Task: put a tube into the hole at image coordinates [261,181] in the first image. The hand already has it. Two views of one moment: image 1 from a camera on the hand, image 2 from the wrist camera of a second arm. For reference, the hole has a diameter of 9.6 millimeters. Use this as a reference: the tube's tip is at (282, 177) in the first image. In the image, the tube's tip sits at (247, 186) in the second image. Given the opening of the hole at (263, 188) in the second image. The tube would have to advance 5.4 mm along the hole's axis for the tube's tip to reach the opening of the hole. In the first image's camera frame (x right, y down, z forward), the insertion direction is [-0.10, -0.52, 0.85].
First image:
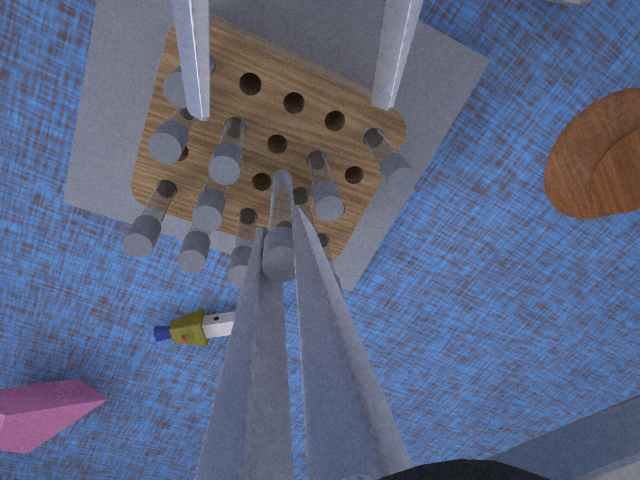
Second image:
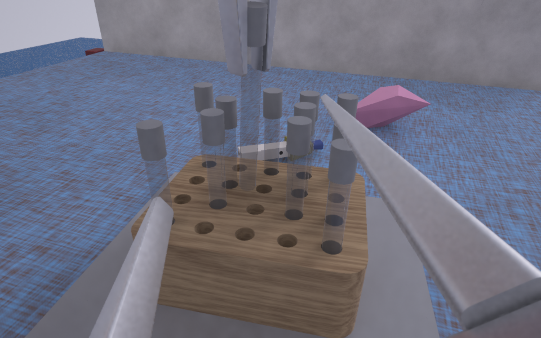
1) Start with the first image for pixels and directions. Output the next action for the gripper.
Swing the tube's rear end 8 deg to the far side, pivoting on its tip. Shift the tube 0.0099 m left and 0.0045 m to the far side. Then guide it straight in.
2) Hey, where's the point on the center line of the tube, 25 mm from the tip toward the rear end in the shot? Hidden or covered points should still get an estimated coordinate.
(282, 192)
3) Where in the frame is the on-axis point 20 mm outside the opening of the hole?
(261, 199)
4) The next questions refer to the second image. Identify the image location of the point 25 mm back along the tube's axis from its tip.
(248, 148)
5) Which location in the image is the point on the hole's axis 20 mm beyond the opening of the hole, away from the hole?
(264, 157)
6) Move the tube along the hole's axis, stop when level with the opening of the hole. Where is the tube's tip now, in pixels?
(247, 194)
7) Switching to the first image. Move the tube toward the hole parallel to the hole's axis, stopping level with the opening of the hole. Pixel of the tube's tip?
(282, 173)
